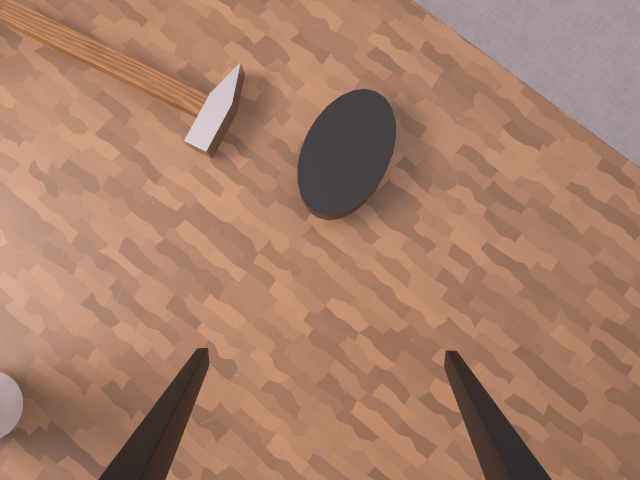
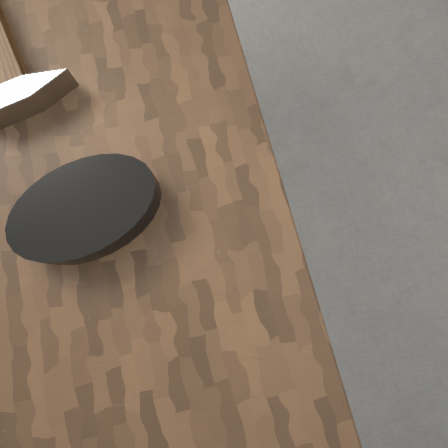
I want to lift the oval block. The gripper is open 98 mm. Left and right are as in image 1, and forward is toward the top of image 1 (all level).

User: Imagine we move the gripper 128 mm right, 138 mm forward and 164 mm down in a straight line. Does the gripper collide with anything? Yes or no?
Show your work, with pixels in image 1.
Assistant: Path of the gripper's tip: (326, 357) to (485, 150)
Height above the table: 187 mm to 23 mm
Nothing is in the way.
Answer: No
